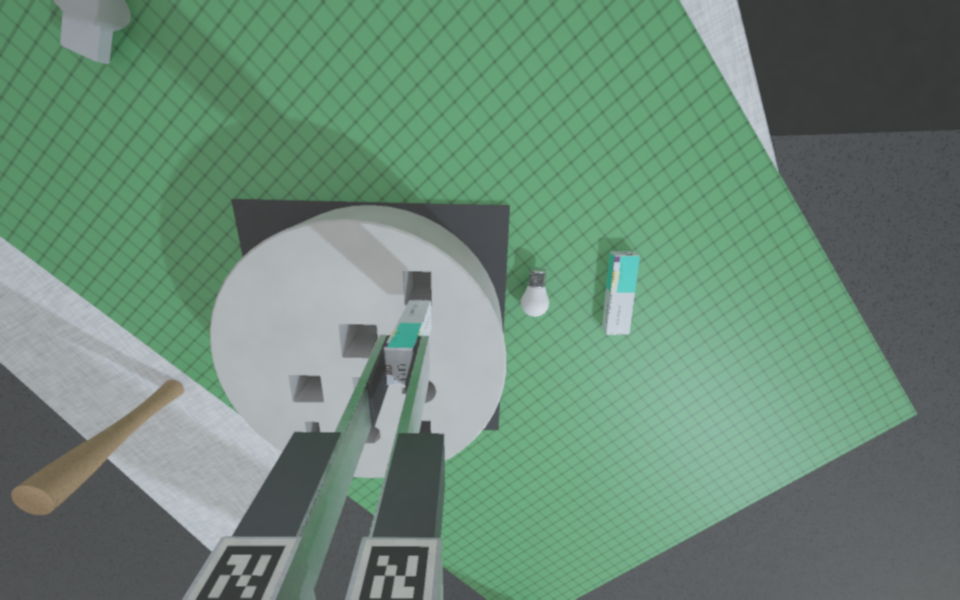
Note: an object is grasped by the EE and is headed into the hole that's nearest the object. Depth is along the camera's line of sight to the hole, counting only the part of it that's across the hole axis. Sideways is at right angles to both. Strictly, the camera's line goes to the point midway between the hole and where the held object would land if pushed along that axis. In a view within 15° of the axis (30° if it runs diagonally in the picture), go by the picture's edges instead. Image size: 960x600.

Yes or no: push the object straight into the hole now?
No. Swing the object's back end 2° farther from the camera, pivoting on its leading end. Move the object 7 mm left and 8 mm closer to the camera. Then push it straight in.
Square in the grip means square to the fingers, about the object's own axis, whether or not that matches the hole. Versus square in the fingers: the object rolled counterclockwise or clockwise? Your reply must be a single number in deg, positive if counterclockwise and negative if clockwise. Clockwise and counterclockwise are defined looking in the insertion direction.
0
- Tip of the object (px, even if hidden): [420, 314]
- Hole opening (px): [417, 288]
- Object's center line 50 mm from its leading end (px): [403, 355]
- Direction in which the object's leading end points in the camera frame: [0.00, -0.32, 0.95]
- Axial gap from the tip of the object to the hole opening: 15 mm
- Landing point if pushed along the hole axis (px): [424, 304]
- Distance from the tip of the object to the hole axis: 10 mm
